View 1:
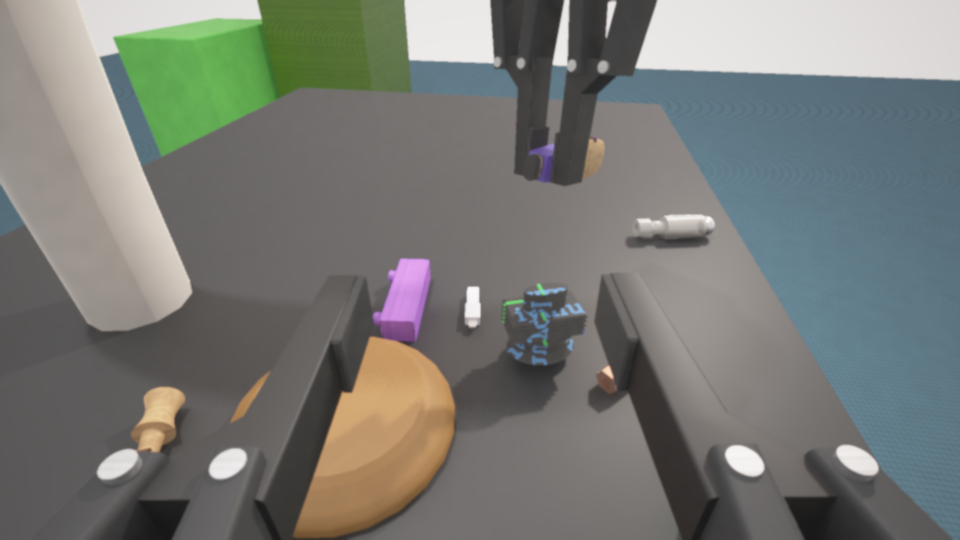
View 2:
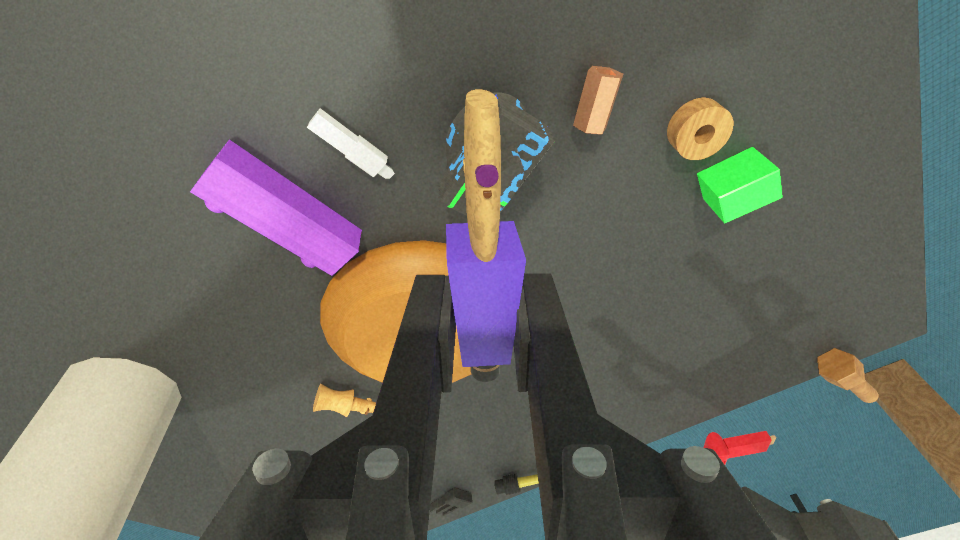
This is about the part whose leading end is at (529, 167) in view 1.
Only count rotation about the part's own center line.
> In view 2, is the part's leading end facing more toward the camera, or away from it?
Away
